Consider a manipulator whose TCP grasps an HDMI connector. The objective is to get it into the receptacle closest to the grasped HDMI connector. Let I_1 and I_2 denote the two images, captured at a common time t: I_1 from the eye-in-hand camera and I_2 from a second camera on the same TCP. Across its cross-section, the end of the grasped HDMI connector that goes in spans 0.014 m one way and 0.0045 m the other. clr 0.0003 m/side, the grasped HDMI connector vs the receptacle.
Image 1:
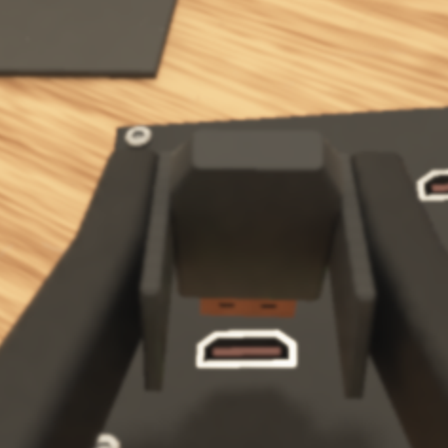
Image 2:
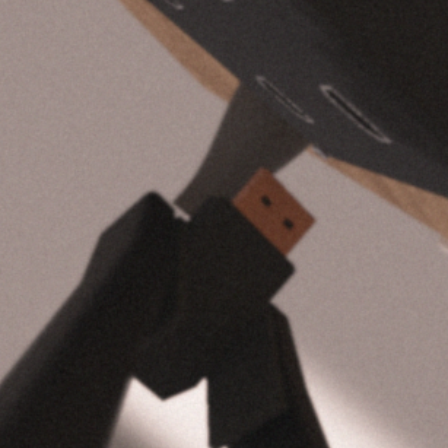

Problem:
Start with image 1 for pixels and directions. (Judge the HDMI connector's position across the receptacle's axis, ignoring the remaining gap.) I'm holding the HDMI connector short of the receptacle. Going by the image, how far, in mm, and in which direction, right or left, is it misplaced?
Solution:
1.3 mm, right
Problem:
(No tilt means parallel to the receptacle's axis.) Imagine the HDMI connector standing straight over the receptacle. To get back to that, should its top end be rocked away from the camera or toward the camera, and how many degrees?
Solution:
Away from the camera, 11 degrees.
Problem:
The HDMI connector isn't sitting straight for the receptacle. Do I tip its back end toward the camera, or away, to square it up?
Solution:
Away
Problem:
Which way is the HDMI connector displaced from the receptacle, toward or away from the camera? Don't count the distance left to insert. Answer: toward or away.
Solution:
toward
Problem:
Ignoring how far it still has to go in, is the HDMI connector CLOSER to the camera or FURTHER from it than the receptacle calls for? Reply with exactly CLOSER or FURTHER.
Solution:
CLOSER
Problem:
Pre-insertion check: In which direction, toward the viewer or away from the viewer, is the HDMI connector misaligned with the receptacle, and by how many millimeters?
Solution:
Toward the viewer, 3.5 mm
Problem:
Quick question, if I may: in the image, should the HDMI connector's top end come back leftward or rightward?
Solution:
It should come back 5° leftward.
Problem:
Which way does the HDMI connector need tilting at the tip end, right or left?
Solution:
Right
